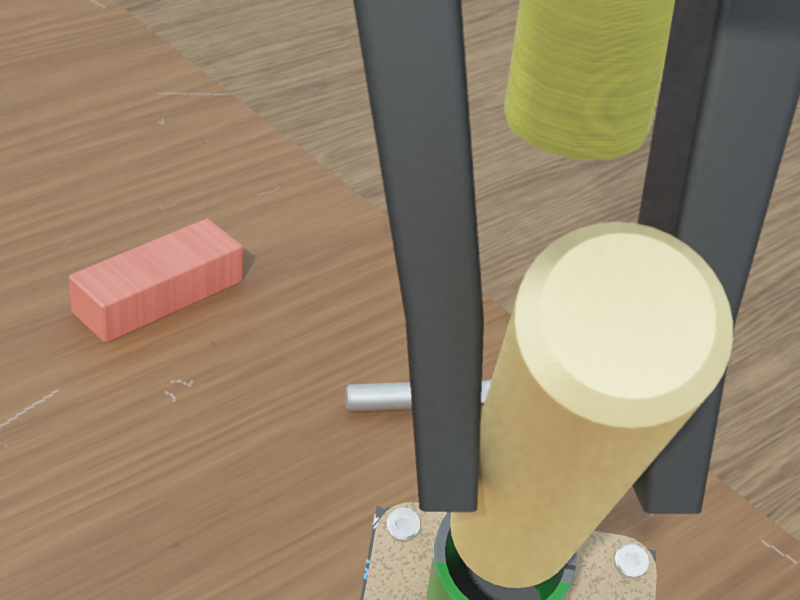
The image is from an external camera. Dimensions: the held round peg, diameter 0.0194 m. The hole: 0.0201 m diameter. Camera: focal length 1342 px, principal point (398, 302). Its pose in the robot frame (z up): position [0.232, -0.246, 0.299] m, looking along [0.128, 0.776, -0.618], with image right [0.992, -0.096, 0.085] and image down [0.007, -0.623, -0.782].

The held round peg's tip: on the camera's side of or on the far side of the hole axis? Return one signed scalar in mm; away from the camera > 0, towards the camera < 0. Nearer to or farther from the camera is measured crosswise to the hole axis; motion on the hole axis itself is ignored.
-1.7
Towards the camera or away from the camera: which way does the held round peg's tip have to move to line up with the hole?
Away
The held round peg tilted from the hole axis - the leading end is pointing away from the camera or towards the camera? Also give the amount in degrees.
Away, 7 degrees
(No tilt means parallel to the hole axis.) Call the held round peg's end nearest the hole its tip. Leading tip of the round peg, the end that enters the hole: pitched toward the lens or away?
Away
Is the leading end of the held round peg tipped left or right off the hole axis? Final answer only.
Left
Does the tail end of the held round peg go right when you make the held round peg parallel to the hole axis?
No
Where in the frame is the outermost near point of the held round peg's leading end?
(497, 573)
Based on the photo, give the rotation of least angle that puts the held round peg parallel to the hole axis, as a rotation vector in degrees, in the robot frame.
[-7, 0, -1]
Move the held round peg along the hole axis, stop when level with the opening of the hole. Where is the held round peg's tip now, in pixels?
(501, 561)
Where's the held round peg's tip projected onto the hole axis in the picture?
(516, 516)
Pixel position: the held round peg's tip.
(512, 526)
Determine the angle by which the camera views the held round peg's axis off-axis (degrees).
13 degrees
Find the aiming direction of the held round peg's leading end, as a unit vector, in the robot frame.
[0.10, 0.51, -0.86]
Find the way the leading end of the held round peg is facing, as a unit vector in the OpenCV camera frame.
[-0.03, 0.35, 0.94]
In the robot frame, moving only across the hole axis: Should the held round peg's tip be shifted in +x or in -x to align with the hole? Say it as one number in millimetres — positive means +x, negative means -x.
0.8
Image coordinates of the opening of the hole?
(505, 552)
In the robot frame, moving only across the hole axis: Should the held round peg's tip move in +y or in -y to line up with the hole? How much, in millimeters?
+y, 1.3 mm
